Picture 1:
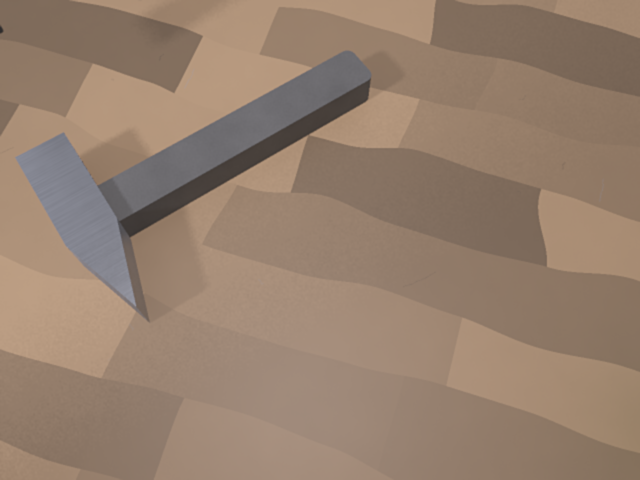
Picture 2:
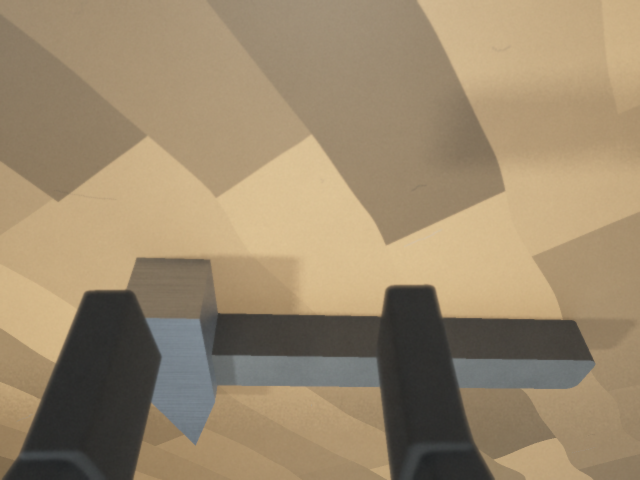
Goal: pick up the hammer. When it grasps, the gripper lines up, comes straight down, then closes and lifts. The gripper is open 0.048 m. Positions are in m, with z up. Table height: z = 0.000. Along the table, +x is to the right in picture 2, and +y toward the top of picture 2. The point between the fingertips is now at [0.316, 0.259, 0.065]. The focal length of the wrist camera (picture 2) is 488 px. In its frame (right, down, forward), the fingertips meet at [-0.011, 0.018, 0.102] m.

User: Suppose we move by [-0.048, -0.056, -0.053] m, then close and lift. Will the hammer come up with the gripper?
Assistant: Yes.

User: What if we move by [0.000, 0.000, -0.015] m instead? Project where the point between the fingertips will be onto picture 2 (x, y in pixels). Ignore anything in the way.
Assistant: [269, 268]

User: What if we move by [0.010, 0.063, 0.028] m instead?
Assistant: [306, 152]

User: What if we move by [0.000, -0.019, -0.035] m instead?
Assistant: [277, 261]

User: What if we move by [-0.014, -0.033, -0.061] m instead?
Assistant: [243, 231]
